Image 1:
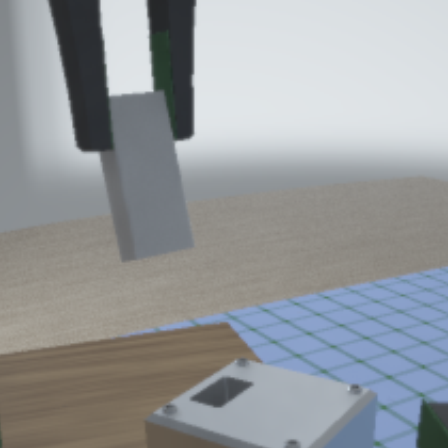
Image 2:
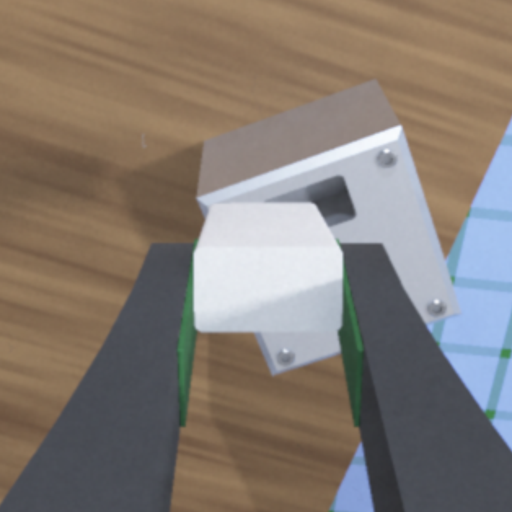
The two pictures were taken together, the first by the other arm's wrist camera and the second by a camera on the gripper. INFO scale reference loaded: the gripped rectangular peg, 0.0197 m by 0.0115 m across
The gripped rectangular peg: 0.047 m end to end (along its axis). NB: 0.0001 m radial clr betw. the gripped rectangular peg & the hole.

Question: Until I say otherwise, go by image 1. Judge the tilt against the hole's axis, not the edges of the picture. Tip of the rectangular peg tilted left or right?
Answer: Right
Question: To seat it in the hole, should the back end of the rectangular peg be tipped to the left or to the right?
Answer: right
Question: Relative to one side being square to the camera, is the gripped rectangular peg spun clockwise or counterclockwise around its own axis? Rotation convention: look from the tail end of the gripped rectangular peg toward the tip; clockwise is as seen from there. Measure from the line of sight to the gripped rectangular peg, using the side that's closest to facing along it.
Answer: Counterclockwise
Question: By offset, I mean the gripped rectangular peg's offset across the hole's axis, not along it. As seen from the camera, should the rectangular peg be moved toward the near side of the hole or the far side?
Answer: near
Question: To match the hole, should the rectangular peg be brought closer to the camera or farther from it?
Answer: Closer
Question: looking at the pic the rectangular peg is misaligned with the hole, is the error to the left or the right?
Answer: to the left
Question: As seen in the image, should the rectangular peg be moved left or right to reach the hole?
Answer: Right
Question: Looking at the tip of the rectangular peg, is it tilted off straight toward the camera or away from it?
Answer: Toward
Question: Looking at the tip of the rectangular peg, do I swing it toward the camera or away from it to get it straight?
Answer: Away
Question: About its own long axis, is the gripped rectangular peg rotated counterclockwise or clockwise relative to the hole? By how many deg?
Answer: 20° clockwise
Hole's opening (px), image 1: (222, 391)
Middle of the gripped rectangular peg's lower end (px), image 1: (158, 254)
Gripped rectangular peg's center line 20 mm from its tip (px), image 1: (144, 187)
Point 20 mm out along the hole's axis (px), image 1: (219, 330)
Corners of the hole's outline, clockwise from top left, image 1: (187, 399), (224, 375), (255, 383), (219, 408)
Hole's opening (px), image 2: (309, 209)
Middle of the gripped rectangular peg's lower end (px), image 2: (263, 234)
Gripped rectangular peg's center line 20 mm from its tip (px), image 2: (264, 253)
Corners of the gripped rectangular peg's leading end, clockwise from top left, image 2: (209, 203), (316, 203), (316, 264), (210, 265)
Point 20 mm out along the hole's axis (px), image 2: (315, 245)
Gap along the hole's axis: 43.1 mm
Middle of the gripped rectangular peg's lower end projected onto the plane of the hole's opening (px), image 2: (259, 158)
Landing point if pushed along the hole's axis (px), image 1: (168, 387)
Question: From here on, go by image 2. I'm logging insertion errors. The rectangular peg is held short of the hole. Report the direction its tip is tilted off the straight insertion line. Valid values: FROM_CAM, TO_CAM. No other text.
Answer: FROM_CAM
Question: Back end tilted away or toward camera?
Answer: toward
